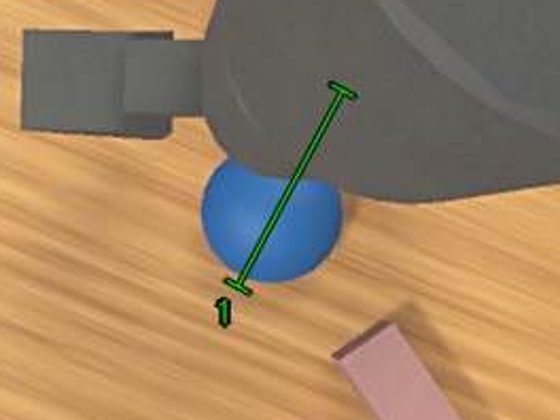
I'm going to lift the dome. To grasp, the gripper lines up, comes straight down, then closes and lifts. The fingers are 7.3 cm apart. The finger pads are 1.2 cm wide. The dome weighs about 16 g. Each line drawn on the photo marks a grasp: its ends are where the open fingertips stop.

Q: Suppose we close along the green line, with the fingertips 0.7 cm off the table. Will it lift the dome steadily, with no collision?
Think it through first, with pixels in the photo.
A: Open fingertips: [237, 286] and [342, 90]
Way in: clear.
The fingers overlap it by 1.6 cm from their tips.
Width at the pads: 4.3 cm
Once gripped, the pads press on it about 20° from head-on.
Weight: about 16 g
Center of mass: [275, 211], 0.1 cm horizontally from the middle of where it's gripped
The pads can hold that.
Answer: Yes.
